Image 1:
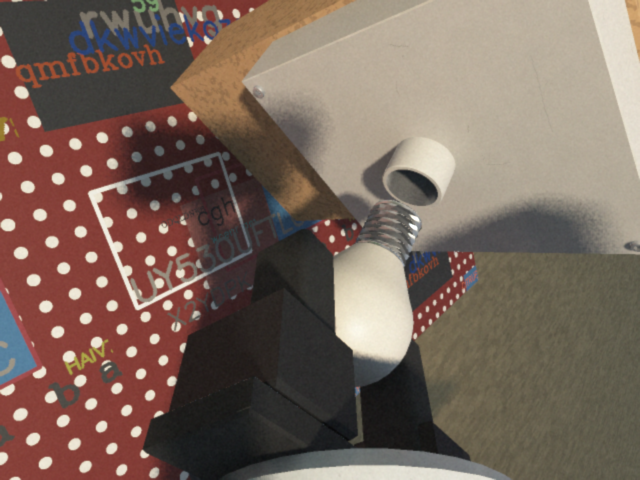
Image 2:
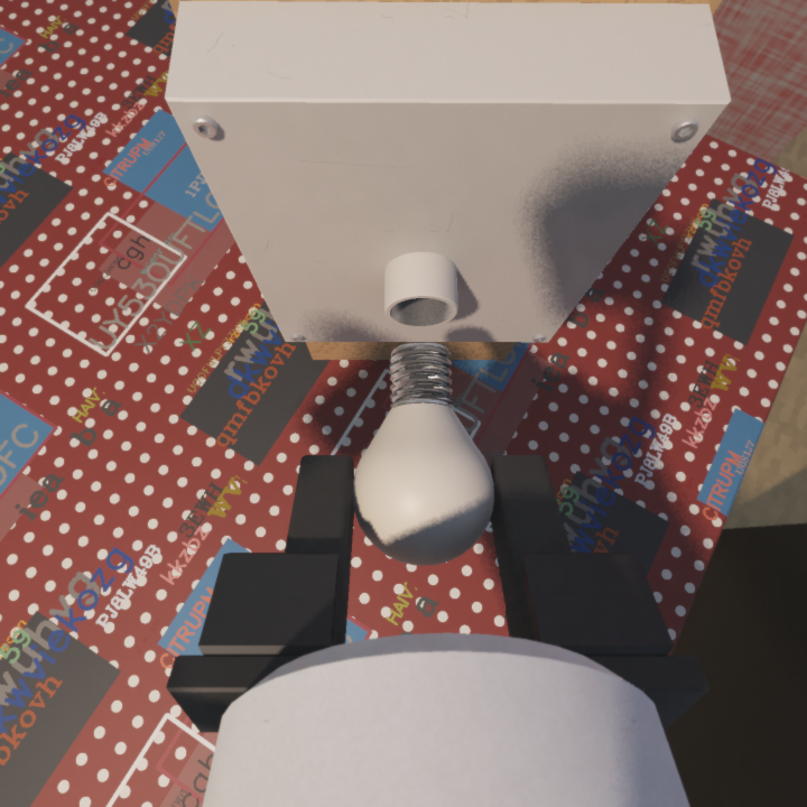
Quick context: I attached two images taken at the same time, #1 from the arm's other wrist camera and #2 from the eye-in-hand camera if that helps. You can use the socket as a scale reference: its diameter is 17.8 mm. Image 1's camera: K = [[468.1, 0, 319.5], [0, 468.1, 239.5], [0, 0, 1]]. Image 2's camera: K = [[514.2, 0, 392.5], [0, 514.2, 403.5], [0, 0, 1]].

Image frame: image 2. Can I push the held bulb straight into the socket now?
Yes. It's lined up and straight, so slide it straight in.
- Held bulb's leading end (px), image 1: (397, 215)
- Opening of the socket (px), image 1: (411, 188)
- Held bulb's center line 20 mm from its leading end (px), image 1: (373, 267)
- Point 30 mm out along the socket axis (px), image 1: (376, 262)
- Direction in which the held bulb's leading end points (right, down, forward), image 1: [0.44, -0.79, 0.43]
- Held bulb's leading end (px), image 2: (420, 352)
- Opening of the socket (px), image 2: (421, 312)
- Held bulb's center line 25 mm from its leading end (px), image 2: (421, 441)
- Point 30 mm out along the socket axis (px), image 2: (422, 415)
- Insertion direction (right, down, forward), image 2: [0.00, -0.96, 0.28]
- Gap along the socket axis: 12.1 mm
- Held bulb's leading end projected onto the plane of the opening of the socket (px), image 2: (419, 312)
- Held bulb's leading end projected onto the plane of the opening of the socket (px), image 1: (410, 187)
